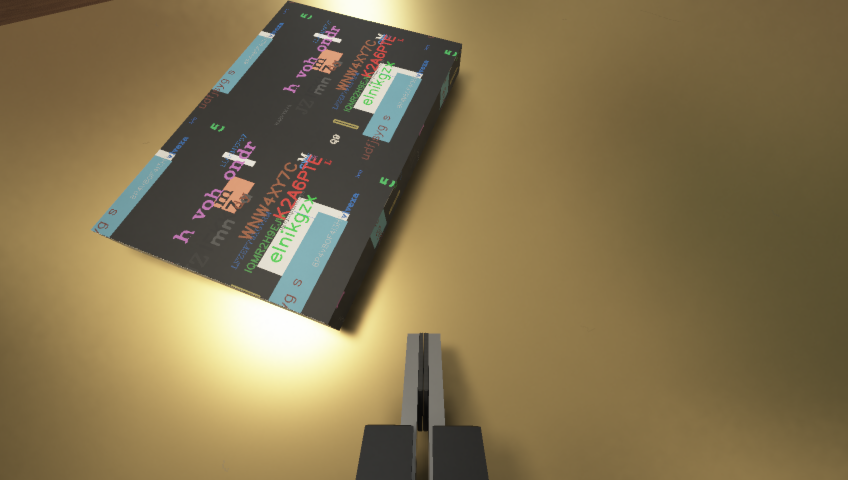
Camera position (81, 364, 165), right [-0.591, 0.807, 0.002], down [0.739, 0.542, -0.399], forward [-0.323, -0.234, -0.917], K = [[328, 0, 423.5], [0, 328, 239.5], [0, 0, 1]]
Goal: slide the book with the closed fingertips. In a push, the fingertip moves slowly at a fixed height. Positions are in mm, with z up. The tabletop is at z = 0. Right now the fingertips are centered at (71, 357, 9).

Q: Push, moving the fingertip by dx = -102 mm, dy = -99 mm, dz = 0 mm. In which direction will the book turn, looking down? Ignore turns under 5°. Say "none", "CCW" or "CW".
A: CCW

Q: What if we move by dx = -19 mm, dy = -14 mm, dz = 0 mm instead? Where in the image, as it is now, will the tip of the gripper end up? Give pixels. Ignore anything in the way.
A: (423, 299)
